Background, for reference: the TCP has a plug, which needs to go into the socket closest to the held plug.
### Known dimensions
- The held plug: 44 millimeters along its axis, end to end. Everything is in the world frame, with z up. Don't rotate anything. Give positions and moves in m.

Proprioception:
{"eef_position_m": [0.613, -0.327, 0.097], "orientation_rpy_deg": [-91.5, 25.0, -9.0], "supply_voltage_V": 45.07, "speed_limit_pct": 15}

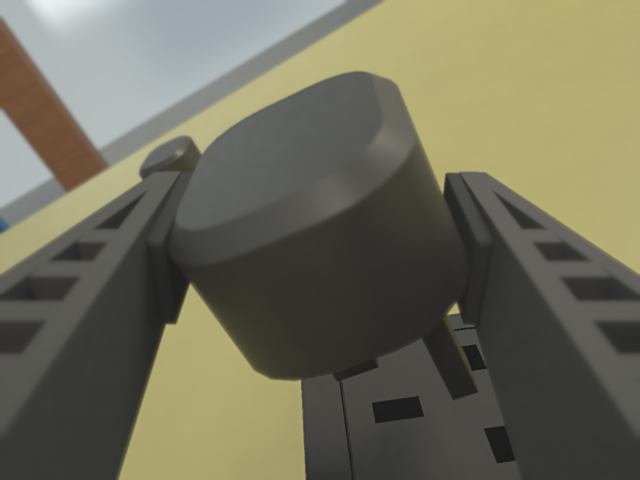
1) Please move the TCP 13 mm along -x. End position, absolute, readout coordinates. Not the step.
[0.600, -0.327, 0.097]
